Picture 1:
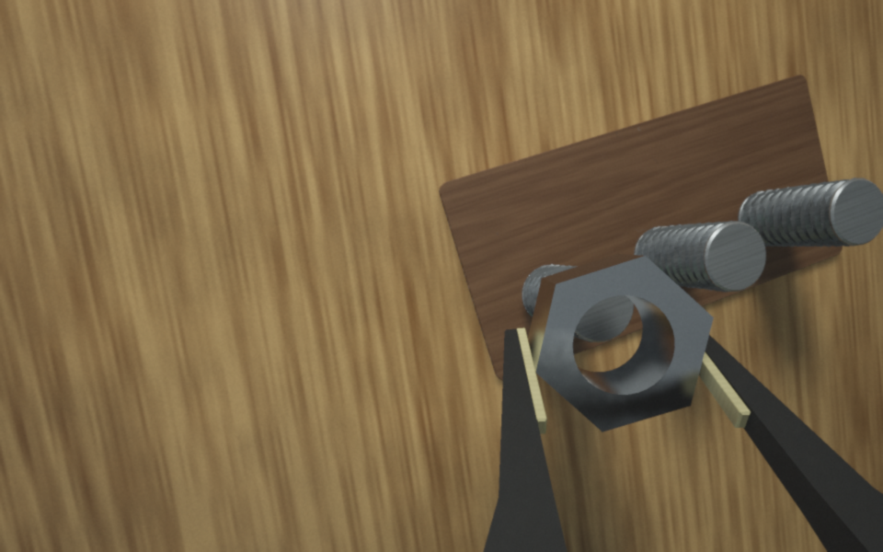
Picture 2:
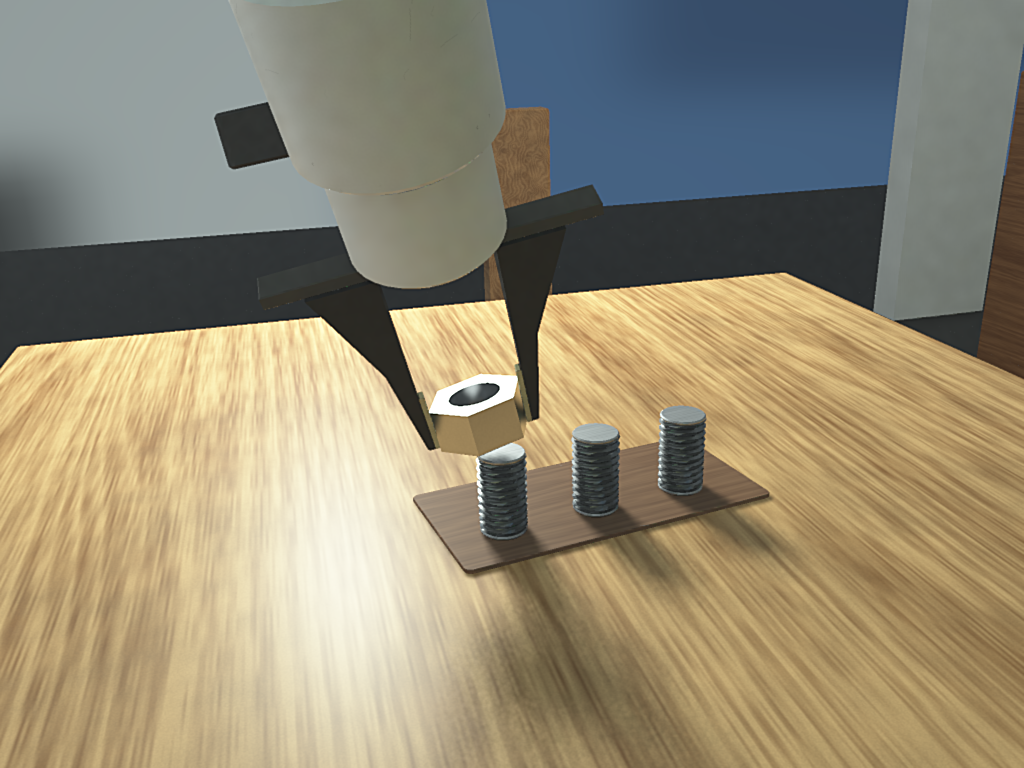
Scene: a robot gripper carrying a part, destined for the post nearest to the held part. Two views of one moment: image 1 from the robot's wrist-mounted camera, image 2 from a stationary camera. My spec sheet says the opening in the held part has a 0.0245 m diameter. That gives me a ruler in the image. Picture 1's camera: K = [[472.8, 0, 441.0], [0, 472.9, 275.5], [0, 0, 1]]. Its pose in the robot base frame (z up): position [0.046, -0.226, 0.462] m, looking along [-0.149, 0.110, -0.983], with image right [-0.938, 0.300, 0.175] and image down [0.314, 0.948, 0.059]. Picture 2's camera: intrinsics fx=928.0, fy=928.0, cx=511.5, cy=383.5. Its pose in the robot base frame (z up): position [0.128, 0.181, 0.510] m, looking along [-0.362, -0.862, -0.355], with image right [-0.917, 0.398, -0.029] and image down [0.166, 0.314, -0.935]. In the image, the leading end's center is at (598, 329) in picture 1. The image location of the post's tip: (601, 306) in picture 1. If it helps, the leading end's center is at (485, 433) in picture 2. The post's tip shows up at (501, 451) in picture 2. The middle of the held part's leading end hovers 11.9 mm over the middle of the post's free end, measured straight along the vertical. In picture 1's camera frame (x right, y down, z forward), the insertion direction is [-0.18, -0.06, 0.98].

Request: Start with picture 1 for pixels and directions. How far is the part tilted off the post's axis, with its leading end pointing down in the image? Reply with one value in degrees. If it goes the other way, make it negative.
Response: -4
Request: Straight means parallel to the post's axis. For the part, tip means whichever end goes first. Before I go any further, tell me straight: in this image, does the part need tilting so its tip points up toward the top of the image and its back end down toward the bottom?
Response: No
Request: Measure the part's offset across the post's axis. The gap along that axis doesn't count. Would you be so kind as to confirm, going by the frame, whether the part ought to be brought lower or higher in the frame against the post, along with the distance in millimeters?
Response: Higher, 6.9 mm
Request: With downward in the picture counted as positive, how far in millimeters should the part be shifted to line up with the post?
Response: -6.9 mm
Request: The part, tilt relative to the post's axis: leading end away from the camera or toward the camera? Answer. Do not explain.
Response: Away
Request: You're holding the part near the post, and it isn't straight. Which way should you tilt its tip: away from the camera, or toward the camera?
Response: toward
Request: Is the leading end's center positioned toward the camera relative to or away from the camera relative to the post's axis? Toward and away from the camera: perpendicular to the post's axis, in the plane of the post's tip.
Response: Toward
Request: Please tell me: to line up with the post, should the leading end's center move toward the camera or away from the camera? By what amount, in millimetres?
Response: Away, 5.5 mm
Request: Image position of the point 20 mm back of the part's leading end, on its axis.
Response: (623, 344)
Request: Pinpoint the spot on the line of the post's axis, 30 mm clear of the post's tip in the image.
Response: (662, 321)
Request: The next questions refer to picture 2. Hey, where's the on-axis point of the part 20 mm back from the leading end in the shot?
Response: (474, 395)
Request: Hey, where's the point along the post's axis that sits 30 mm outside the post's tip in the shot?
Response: (499, 392)
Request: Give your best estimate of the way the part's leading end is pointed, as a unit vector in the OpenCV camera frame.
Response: [0.24, 0.90, 0.38]
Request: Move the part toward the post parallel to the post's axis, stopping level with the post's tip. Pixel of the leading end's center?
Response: (486, 457)
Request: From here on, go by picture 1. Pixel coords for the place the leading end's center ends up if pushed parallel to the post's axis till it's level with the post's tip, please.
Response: (579, 323)
